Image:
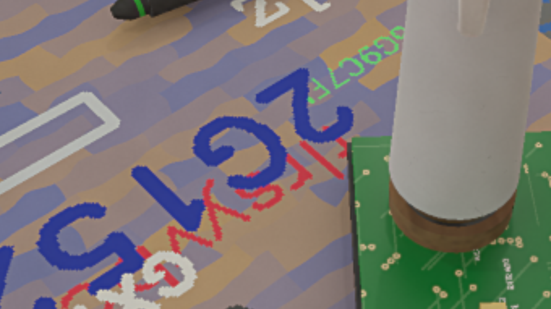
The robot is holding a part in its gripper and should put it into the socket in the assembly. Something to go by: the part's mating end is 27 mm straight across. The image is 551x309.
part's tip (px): (452, 182)
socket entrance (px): (453, 184)
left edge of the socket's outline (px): (401, 177)
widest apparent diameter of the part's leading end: 100 px
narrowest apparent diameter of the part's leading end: 78 px
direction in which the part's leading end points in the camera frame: [-0.08, 0.55, 0.83]
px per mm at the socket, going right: 3.8
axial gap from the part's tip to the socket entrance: 7.4 mm
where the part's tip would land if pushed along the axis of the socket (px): (450, 200)
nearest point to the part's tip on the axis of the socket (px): (455, 166)

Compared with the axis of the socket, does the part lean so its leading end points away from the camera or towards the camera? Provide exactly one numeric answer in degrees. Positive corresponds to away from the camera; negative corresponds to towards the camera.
0

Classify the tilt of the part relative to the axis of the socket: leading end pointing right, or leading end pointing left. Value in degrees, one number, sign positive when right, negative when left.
0

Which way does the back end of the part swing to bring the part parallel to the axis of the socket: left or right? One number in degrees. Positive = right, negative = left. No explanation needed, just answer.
0

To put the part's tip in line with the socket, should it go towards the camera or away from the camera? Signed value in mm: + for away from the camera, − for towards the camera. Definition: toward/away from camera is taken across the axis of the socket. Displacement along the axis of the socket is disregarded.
5.4

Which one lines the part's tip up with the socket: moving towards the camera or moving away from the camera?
away
